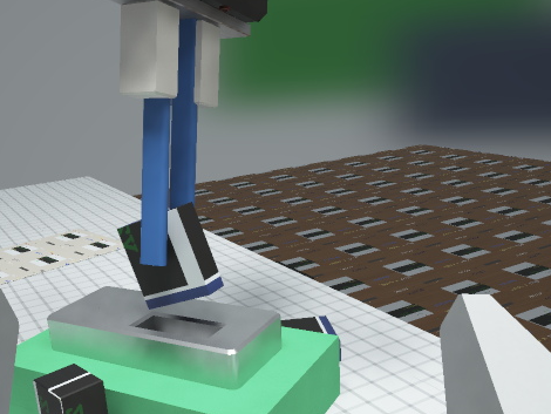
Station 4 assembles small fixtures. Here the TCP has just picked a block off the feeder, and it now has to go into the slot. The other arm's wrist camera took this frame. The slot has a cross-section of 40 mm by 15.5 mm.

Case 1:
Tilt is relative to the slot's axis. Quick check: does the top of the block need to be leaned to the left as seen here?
No.
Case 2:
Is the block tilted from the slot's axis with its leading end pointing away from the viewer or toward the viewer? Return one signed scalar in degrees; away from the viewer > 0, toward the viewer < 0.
-12
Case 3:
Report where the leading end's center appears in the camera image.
x=185, y=297
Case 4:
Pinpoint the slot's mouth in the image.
x=177, y=324
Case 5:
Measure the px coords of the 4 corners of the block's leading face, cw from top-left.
x=149, y=309, x=164, y=300, x=224, y=285, x=209, y=295
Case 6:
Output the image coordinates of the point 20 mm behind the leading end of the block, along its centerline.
x=170, y=257
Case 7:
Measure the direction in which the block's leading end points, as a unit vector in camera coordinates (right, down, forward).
[0.35, 0.93, 0.14]
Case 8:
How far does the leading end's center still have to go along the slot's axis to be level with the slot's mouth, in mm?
12.3 mm
